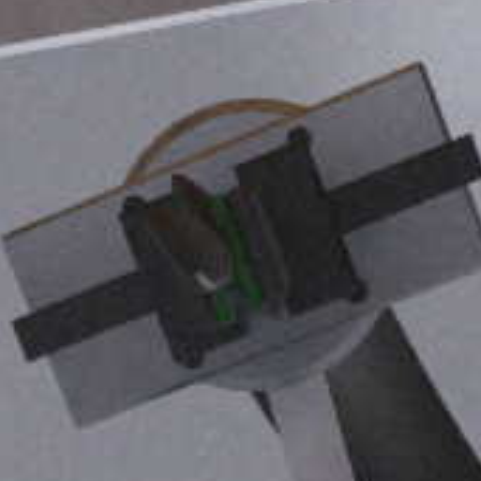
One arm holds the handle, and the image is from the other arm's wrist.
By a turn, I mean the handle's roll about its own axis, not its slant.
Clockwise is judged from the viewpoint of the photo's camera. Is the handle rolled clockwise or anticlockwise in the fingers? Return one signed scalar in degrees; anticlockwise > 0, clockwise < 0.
15
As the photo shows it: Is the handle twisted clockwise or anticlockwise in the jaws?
Anticlockwise
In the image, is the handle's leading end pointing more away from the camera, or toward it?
Toward
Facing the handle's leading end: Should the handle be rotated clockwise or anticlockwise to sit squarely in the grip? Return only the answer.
Clockwise
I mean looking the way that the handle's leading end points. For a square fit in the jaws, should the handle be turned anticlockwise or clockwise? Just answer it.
Anticlockwise
